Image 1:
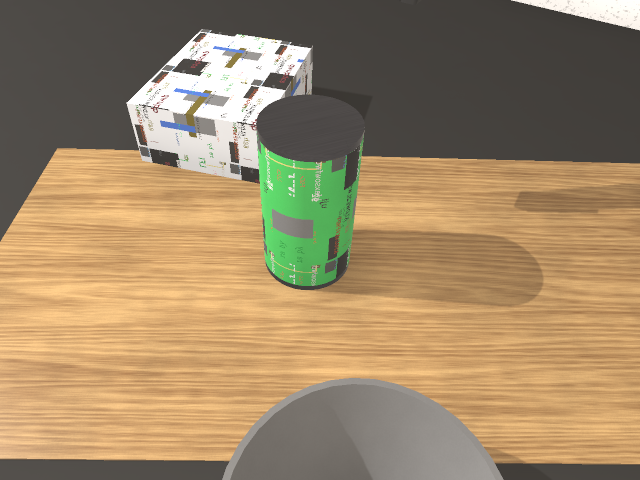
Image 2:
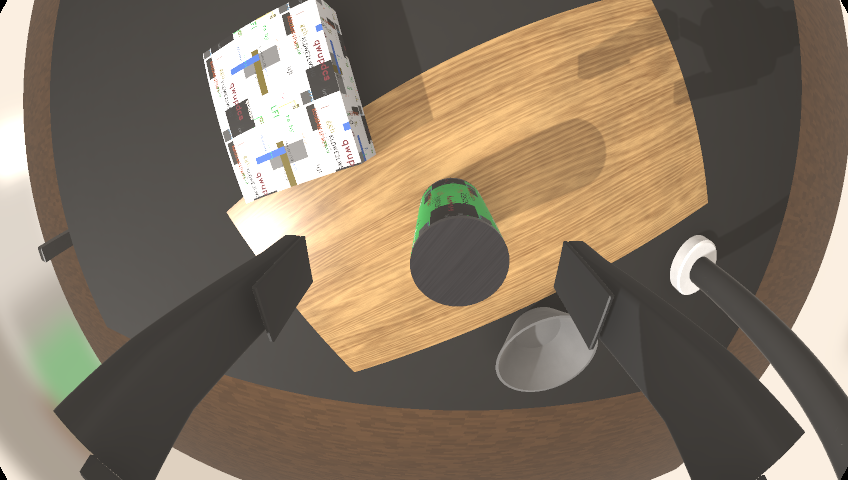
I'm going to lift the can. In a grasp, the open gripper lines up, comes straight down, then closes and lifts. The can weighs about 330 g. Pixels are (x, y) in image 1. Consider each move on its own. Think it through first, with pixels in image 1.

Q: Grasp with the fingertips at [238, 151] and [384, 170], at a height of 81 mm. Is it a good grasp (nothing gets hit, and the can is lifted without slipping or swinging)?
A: Way in: clear.
The fingers overlap it by 41 mm from their tips.
Width at the pads: 64 mm
Once gripped, the pads press on it about 10° from head-on.
Weight: about 330 g
Center of mass: [308, 198], 16 mm horizontally from the middle of where it's gripped
The pads can hold that.
Answer: Yes.

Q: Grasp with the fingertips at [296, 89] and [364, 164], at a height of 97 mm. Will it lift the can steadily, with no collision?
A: Way in: a finger hits the can at [362, 135].
Answer: No

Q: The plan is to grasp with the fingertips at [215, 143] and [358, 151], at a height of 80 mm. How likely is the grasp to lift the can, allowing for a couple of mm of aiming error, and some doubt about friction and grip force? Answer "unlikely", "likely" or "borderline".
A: Way in: clear.
The fingers overlap it by 42 mm from their tips.
They meet a corner or a slope.
That's too steep for friction to hold.
Answer: unlikely

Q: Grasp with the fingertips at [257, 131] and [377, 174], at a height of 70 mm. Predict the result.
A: Way in: clear.
The fingers overlap it by 52 mm from their tips.
They meet a corner or a slope.
That's too steep for friction to hold.
Answer: It slips out as the fingers close.

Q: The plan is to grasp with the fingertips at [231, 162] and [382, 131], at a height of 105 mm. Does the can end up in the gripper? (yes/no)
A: Way in: clear.
The fingers overlap it by 17 mm from their tips.
Width at the pads: 65 mm
Once gripped, the pads press on it head-on.
Weight: about 330 g
Center of mass: [308, 198], 1 mm horizontally from the middle of where it's gripped
The pads can hold that.
Answer: yes
